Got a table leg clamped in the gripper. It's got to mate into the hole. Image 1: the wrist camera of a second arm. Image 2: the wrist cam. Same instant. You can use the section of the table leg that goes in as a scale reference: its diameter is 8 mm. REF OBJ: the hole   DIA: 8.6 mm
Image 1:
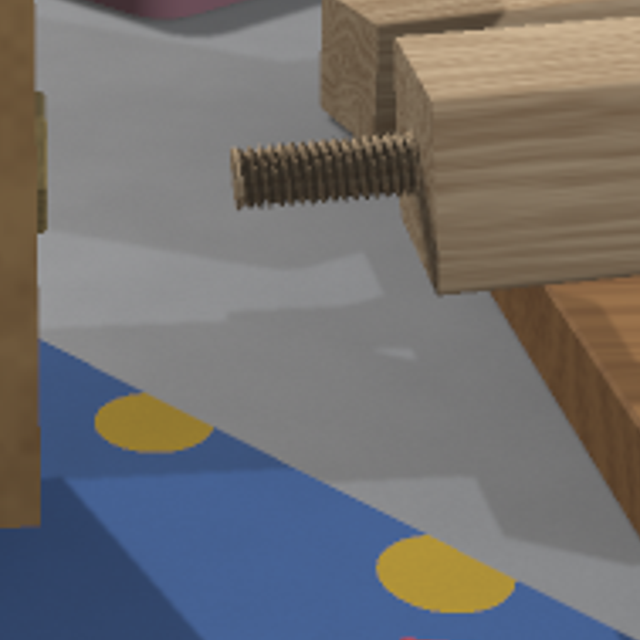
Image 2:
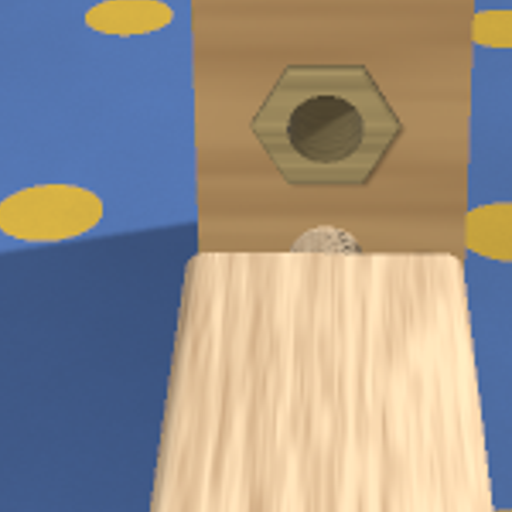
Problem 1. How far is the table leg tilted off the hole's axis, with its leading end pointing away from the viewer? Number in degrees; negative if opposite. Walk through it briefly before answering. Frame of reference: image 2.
If it were straight, the table leg would be seen about 33° from end-on
It's seen about 28° from end-on
Its back end leans 33 - 28 = 5° toward the viewer, so its leading end points away from the viewer
Final answer: 5
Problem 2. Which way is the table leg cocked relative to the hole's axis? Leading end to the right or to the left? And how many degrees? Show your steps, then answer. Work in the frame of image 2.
Leading end at (325, 260)
30 mm back along its center line: (323, 427)
If it were straight, that would be at (326, 450)
The difference has a component of 2.9 px to the left
At about 11.59 px/mm, that's 2.9 / 11.59 = 0.3 mm
Its back end leans asin(0.3 / 30) = 1° that way, so its leading end points to the right
Final answer: 1° right
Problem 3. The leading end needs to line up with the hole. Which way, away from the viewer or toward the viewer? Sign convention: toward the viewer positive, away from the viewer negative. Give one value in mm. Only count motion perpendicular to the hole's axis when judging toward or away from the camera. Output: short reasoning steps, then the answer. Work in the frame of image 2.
Image 2: leading end at (325, 260), hole at (325, 129)
Image 1: leading end at (234, 179), hole at (46, 161)
Let g be the gap along the axis, d the offset away from image 2's camera, and s the offset to the right in image 2
s ≈ -0.1 mm
In image 2 it looks 13.2 mm out along the axis: 0.48 g + 0.88 d = 13.2
In image 1 it looks 22.4 mm out along the axis: 1.0 g - 0.01 d - 0.02 s = 22.4
Solving: g = 22.4 mm, d = 2.8 mm
Final answer: 2.8
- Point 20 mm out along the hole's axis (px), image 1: (214, 158)
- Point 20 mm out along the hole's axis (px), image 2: (326, 224)
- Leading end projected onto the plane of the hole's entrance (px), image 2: (325, 150)
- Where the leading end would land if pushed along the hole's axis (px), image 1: (46, 183)
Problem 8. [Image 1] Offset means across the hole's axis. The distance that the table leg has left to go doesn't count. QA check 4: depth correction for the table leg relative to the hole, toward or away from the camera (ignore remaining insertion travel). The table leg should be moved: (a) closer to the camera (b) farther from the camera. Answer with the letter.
a
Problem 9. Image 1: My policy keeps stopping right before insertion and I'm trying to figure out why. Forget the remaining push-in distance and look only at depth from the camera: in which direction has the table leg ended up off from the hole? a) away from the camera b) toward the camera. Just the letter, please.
a
